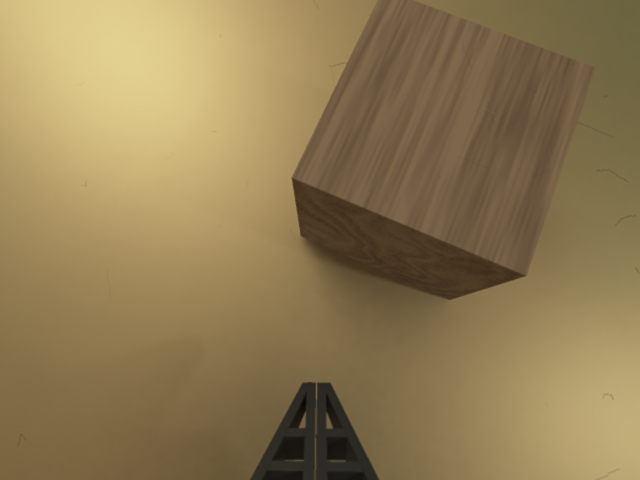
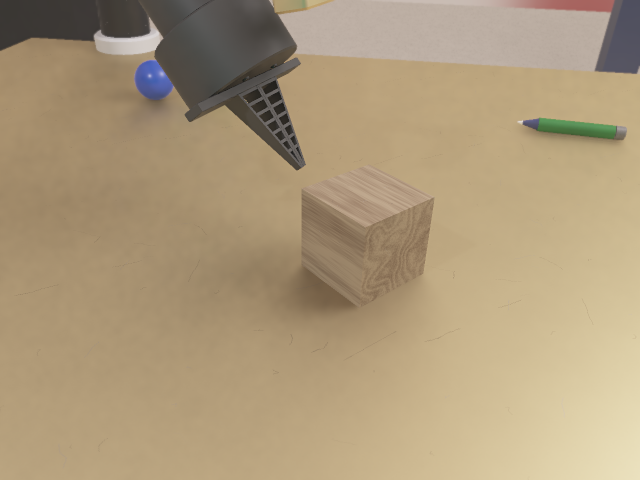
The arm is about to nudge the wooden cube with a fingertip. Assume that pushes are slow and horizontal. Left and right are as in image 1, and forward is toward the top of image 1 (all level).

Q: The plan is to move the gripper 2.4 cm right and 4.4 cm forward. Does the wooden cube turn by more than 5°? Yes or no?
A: No
